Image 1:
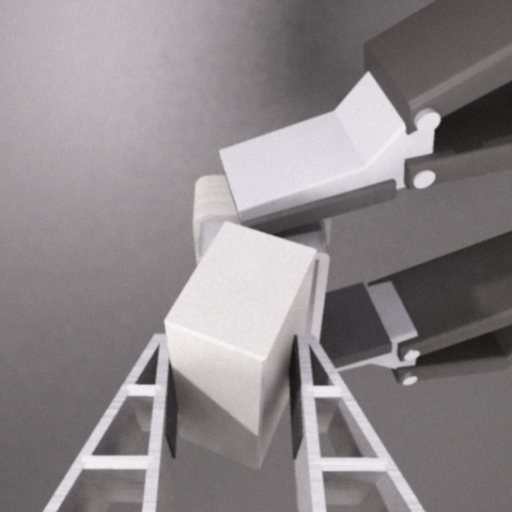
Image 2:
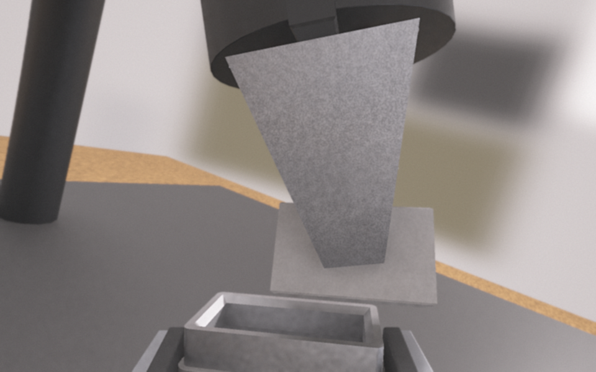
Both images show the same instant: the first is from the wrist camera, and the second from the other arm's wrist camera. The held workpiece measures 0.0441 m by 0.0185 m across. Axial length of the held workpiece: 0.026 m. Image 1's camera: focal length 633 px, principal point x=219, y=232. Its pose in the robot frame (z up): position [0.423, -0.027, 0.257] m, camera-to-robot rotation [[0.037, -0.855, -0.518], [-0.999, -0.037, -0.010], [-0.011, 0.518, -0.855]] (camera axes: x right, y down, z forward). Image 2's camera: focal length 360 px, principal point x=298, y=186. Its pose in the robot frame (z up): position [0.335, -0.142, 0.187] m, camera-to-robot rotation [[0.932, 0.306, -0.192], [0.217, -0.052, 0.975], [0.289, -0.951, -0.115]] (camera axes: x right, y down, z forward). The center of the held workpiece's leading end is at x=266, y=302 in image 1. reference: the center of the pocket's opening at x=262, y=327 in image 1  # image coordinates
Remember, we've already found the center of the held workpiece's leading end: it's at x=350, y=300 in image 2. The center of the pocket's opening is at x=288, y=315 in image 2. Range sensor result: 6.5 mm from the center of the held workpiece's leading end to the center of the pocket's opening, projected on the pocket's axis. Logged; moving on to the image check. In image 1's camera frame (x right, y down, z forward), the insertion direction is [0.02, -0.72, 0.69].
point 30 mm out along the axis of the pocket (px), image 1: x=266, y=444
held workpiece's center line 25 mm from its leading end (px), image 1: x=218, y=399
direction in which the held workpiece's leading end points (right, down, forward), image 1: [0.41, -0.67, 0.61]
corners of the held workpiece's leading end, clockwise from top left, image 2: x=272, y=292, x=434, y=305, x=422, y=307, x=283, y=296
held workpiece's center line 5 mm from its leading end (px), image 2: x=351, y=282
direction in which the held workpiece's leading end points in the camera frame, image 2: [-0.08, 0.94, -0.33]
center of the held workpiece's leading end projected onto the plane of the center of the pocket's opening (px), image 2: x=349, y=322
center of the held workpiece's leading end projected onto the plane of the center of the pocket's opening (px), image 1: x=265, y=279
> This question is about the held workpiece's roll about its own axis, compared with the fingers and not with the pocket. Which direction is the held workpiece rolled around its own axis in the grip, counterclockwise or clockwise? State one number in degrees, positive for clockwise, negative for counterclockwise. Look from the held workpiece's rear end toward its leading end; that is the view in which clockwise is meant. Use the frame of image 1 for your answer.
-0.2
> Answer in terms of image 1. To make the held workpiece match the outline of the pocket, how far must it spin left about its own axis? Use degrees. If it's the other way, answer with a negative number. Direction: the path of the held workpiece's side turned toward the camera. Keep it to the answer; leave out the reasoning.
1.5
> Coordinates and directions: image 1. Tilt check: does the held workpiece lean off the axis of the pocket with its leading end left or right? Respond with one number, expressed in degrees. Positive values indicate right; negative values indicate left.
23.4
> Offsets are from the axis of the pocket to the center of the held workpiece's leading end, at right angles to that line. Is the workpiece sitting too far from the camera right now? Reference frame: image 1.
No
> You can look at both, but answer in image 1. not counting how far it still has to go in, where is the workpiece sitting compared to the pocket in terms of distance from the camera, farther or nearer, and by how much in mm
nearer, 18 mm
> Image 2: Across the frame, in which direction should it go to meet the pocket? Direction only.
left
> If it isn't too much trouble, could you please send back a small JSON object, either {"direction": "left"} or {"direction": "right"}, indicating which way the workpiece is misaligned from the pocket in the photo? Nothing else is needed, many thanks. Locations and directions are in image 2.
{"direction": "right"}
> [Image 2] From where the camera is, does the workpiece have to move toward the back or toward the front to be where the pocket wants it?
back
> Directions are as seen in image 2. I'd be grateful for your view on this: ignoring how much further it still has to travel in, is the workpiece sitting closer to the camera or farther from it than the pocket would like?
closer
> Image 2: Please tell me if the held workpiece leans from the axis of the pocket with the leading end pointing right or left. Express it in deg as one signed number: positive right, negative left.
-1.5
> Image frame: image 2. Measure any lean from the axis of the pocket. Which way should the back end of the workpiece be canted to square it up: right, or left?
It should be canted left.
